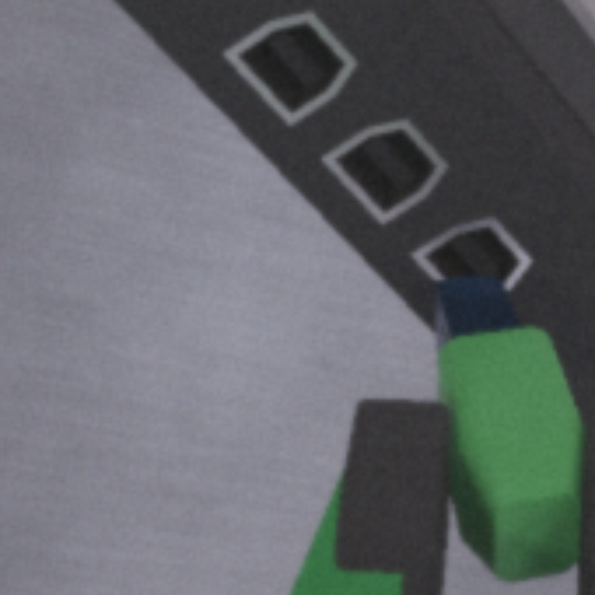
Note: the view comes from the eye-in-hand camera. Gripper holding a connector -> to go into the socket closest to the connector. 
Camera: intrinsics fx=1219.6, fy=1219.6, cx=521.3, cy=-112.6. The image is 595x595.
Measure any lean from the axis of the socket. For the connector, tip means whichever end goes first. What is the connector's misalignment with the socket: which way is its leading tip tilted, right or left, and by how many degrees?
Left, 8 degrees
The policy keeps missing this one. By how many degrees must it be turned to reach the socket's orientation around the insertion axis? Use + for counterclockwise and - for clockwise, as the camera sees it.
36°
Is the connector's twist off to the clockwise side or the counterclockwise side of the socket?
clockwise
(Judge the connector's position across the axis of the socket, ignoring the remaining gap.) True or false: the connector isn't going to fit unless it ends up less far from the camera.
True
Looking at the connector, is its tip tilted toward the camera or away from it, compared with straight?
away
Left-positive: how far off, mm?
1 mm
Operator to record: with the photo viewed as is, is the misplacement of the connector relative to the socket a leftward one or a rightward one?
Leftward
